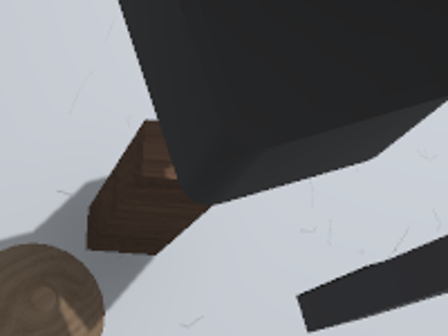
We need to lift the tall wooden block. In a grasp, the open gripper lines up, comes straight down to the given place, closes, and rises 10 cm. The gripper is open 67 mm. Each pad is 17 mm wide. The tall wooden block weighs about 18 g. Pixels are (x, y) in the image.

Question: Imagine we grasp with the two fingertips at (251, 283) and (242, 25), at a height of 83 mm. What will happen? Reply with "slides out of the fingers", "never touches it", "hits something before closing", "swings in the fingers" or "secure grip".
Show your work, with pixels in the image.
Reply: Way in: clear.
Between the pads: nothing. They close 5 mm short of it.
Answer: never touches it
